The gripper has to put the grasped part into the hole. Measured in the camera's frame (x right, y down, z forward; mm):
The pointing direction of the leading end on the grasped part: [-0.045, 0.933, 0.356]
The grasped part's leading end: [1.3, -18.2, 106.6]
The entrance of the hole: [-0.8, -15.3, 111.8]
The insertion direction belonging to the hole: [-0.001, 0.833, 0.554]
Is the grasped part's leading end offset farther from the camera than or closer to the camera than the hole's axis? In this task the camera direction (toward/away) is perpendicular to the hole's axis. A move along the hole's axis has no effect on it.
closer
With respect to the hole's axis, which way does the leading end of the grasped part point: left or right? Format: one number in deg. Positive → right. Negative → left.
-2.5
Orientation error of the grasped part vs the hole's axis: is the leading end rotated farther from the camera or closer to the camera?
closer
